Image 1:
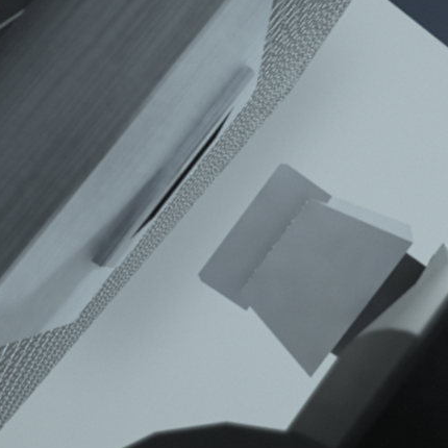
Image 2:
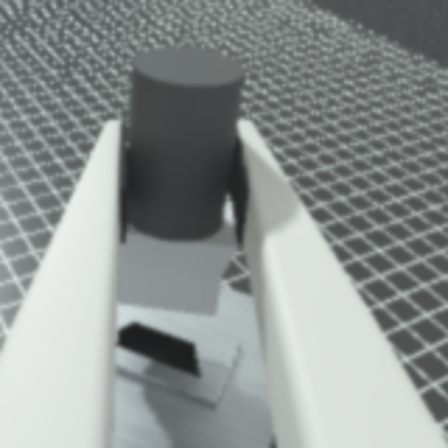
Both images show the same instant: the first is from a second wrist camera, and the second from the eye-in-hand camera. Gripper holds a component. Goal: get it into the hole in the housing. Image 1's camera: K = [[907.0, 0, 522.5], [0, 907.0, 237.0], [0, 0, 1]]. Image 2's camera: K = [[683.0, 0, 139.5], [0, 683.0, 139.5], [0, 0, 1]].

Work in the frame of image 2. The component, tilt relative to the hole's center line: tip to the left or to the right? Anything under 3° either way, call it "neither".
neither

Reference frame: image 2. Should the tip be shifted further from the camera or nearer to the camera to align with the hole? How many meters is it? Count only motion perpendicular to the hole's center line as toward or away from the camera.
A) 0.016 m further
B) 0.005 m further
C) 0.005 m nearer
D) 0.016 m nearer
C

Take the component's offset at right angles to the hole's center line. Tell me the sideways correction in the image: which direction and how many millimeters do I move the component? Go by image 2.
Left, 1 mm

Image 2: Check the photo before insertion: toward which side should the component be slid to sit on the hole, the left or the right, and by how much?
The left, 1 mm

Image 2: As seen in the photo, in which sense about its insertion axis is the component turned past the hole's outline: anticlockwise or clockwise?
anticlockwise

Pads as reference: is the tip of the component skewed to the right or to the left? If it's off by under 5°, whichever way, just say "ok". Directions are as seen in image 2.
ok
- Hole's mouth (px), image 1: (184, 174)
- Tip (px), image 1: (242, 215)
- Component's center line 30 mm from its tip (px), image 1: (377, 308)
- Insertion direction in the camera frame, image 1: [-0.78, -0.58, -0.24]
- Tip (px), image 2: (166, 298)
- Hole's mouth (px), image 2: (156, 344)
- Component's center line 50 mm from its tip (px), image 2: (182, 132)
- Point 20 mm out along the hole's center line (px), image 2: (161, 287)
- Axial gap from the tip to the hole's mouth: 0.012 m
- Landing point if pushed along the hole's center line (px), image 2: (163, 331)
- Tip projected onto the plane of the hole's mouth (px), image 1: (186, 176)
